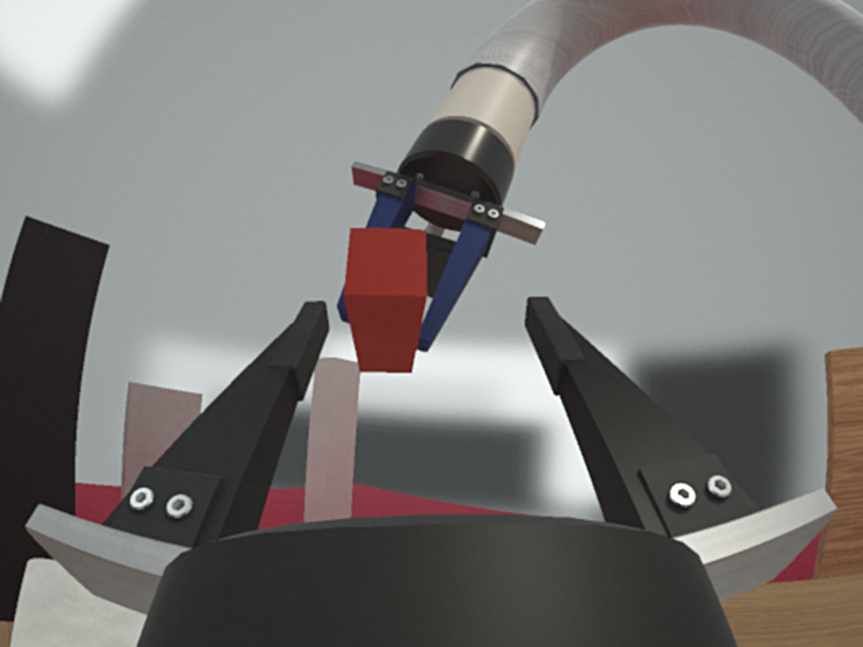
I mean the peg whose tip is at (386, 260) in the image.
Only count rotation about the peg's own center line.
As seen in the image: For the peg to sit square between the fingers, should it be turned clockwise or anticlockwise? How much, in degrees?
clockwise, 22°
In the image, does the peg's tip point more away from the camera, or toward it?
toward
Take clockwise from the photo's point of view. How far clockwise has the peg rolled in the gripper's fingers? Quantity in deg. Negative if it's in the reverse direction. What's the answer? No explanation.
-22
